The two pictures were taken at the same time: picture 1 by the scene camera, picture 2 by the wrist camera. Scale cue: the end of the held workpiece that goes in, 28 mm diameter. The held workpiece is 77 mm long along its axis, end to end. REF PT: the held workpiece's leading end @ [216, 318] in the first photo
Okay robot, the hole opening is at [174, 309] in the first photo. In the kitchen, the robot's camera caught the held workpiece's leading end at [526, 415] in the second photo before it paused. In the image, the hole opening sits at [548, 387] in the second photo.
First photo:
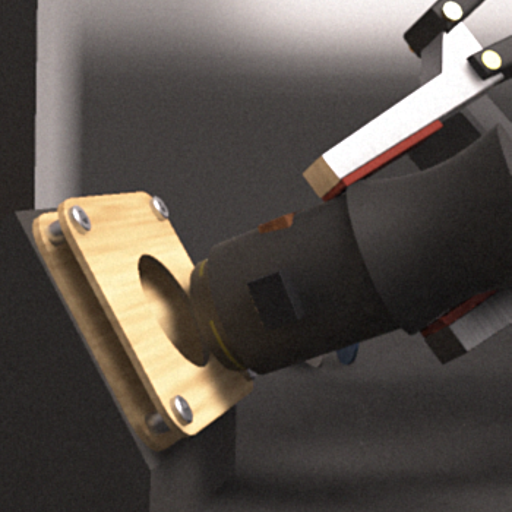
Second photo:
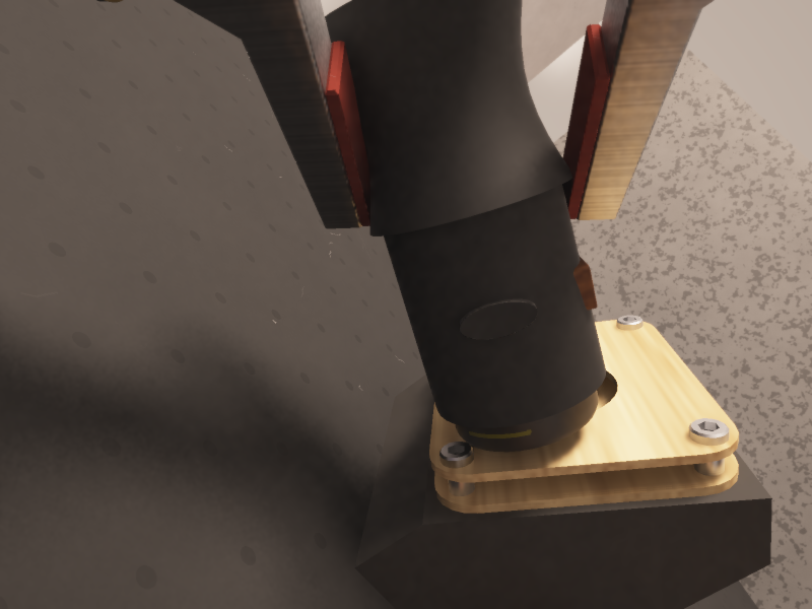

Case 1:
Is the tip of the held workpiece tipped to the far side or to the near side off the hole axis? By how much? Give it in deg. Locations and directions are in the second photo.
3° to the near side

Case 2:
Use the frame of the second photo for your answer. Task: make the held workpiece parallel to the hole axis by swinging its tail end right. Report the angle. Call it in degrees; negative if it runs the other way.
8

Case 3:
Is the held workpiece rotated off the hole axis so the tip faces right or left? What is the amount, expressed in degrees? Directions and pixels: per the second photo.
8° right

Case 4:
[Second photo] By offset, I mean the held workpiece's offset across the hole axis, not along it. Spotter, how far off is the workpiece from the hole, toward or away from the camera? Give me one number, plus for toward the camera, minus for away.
+17.3 mm

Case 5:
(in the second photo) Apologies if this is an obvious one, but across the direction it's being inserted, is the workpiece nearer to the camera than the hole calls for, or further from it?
nearer
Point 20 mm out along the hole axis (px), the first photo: [248, 268]
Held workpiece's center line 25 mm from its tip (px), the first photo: [311, 283]
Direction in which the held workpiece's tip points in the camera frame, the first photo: [-0.83, 0.37, 0.42]
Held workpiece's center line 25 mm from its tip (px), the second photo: [494, 296]
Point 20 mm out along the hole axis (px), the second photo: [539, 302]
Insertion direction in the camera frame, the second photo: [0.16, 0.94, 0.30]
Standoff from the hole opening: 2.9 mm
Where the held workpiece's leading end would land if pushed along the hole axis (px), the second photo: [528, 428]
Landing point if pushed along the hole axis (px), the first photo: [206, 323]

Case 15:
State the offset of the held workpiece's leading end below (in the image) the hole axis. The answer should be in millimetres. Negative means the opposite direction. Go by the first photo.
6.4

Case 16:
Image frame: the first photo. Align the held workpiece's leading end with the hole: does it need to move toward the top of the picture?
Yes
